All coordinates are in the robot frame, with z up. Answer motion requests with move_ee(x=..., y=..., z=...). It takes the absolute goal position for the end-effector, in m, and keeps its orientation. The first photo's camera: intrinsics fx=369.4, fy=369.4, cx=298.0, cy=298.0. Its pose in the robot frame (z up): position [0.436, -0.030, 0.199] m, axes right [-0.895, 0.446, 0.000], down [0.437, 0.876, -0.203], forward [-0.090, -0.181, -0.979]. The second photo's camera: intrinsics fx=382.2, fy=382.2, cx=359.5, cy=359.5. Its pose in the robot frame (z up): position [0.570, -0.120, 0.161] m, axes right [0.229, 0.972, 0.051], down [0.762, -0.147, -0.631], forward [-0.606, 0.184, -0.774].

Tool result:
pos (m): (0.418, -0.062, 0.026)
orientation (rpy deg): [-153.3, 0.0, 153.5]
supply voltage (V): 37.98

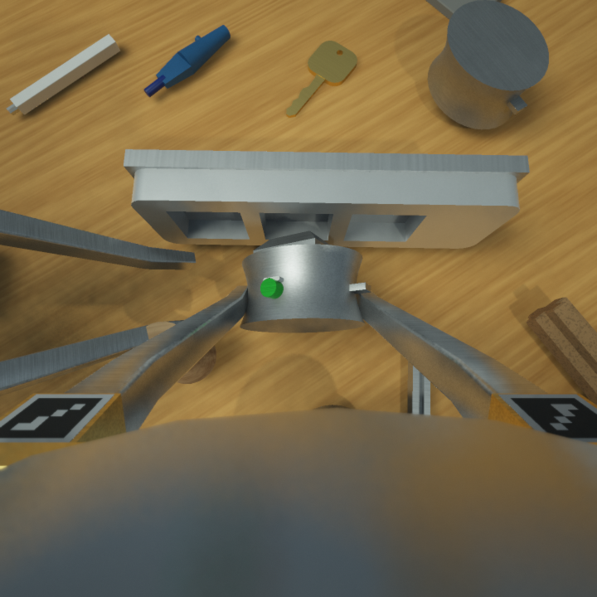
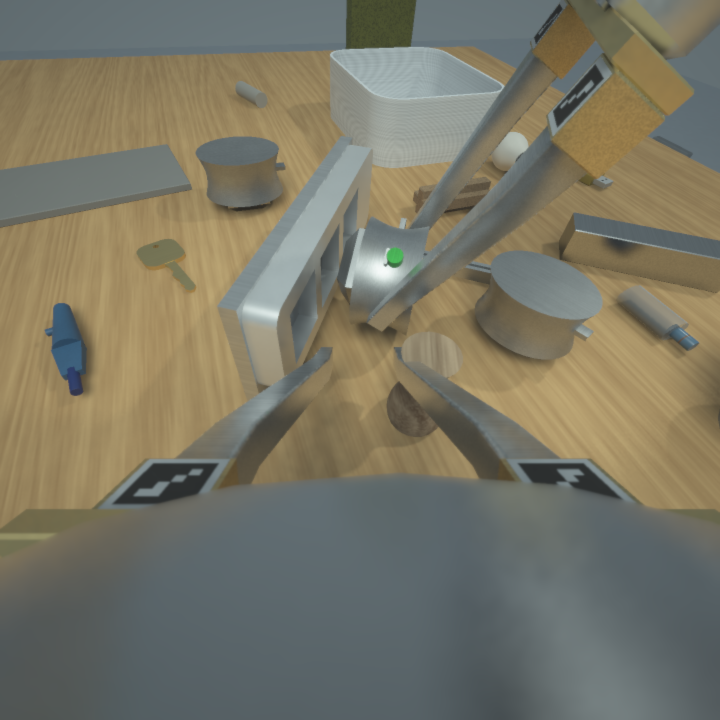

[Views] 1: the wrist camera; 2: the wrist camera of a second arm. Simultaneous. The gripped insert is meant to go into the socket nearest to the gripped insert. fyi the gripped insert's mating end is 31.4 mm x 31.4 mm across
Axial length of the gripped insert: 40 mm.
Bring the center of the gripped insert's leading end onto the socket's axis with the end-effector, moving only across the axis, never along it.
move_ee(x=0.420, y=-0.063, z=0.027)
